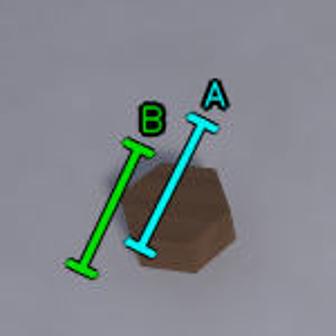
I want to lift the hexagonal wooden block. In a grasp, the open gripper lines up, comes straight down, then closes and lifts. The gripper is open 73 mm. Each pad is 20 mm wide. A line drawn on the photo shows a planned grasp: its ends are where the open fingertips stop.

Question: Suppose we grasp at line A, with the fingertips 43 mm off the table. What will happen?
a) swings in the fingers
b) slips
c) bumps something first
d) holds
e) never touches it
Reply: e
